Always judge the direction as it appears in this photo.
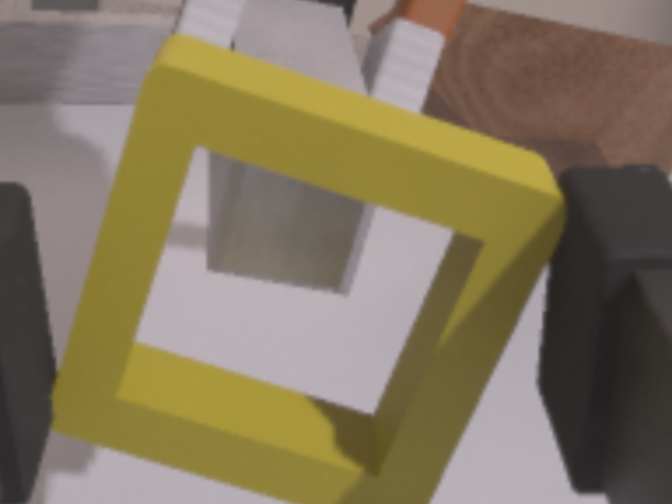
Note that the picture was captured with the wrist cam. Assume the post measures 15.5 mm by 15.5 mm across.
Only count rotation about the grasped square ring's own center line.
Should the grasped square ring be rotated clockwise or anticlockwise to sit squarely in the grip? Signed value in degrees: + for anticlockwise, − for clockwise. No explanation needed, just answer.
20
